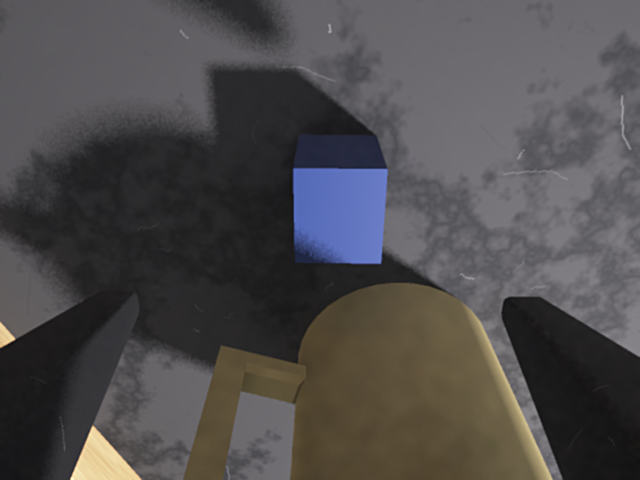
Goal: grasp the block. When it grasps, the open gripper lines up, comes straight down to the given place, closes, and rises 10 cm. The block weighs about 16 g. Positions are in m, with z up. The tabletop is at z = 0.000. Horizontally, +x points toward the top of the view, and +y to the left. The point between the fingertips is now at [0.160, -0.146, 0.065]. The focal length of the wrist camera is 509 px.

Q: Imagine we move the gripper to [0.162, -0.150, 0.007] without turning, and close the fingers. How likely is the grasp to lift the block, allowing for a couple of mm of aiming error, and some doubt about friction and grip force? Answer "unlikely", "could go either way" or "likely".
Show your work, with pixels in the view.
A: Open fingertips: [218, 185] and [458, 188]
Their height above the table: 0.007 m
Way in: clear.
The fingers overlap it by 0.023 m from their tips.
Width at the pads: 0.022 m
Once gripped, the pads press on it head-on.
Weight: about 16 g
Center of mass: [337, 195], 0.001 m horizontally from the middle of where it's gripped
The pads can hold that.
Answer: likely

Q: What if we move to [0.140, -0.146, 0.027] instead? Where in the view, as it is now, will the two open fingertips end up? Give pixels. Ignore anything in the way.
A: [194, 286] and [448, 289]

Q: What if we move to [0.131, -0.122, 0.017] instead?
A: [129, 291] and [361, 294]

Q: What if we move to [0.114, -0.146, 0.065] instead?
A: [170, 465] and [470, 469]

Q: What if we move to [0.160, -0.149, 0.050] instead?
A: [176, 263] and [497, 267]

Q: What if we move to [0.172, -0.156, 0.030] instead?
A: [218, 180] and [508, 184]

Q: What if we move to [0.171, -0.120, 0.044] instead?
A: [48, 206] and [366, 210]
